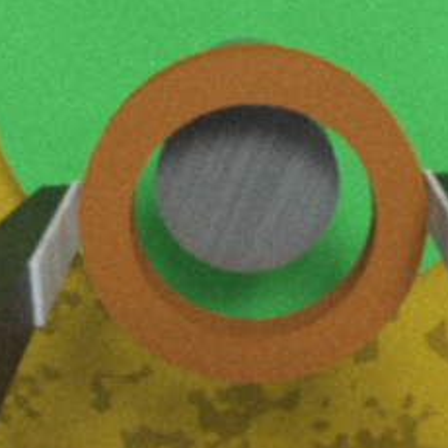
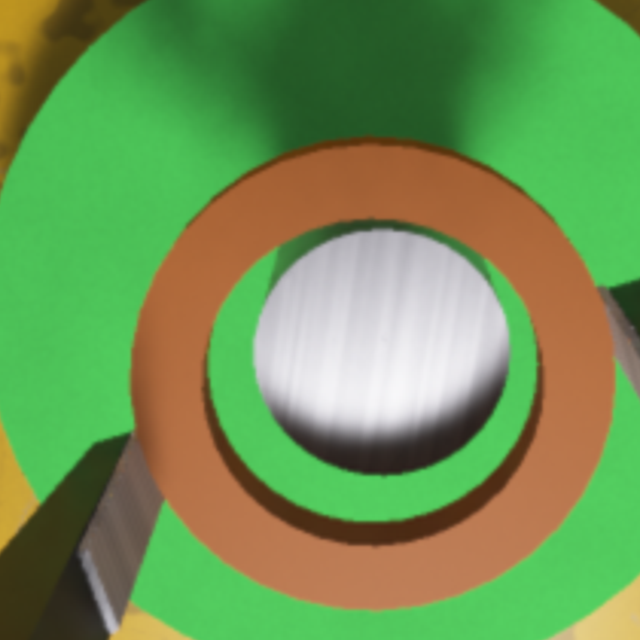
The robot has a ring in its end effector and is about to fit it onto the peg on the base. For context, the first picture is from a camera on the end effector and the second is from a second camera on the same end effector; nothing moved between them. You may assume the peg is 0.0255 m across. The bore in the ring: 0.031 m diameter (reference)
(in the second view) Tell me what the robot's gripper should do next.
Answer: It's lined up and straight, so guide it straight on.
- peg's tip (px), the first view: (247, 185)
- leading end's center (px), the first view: (252, 209)
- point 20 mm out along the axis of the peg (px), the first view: (248, 233)
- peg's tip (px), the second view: (382, 355)
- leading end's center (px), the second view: (373, 368)
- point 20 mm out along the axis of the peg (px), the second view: (385, 420)
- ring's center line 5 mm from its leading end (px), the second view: (373, 383)
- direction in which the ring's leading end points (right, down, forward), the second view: [-0.02, -0.24, 0.97]
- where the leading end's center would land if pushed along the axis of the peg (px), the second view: (372, 346)
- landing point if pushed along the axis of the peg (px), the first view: (252, 192)
